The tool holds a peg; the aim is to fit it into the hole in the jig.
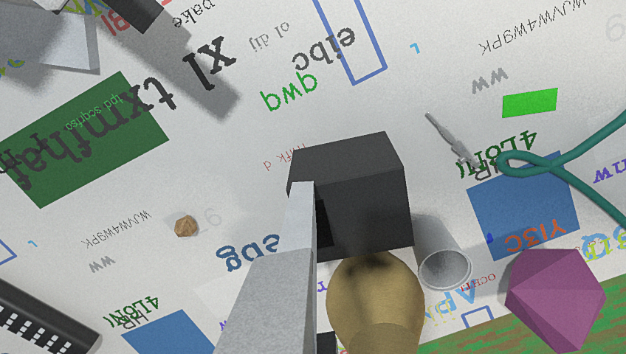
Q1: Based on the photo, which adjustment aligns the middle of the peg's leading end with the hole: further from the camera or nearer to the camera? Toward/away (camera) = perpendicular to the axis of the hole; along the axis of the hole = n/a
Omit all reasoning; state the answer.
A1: Further
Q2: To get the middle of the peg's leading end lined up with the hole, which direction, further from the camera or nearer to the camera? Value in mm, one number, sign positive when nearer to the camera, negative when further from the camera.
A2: -13
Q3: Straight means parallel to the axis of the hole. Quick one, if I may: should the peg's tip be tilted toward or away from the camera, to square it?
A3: Toward
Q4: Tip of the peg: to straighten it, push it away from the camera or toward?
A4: Toward
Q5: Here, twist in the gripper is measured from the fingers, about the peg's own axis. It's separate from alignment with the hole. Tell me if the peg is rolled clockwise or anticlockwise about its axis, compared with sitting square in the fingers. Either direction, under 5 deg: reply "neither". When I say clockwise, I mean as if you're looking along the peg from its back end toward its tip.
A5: Clockwise
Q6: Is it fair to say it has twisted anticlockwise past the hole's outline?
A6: No
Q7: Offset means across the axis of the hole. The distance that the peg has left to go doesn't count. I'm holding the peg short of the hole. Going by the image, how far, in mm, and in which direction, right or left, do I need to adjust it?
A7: 8 mm, right
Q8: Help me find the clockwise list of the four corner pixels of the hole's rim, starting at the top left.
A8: (301, 203), (322, 199), (334, 246), (314, 249)
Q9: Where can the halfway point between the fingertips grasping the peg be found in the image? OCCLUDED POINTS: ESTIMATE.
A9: (298, 298)
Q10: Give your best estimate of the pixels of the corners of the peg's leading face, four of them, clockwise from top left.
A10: (292, 182), (313, 181), (316, 234), (296, 235)
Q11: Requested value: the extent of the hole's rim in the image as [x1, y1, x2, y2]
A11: [301, 199, 334, 249]
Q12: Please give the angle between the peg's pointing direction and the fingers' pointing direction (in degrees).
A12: 9 deg
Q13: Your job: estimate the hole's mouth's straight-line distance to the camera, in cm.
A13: 21.7 cm
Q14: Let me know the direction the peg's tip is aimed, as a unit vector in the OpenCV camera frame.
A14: [0.00, -0.27, 0.96]
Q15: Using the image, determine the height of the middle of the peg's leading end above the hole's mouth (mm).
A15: 3 mm
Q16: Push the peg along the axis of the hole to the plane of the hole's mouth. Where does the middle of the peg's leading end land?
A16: (304, 206)
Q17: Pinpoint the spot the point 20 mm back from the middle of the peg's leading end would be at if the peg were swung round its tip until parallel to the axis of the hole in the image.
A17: (303, 228)
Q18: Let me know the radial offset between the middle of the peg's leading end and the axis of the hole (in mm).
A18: 15 mm
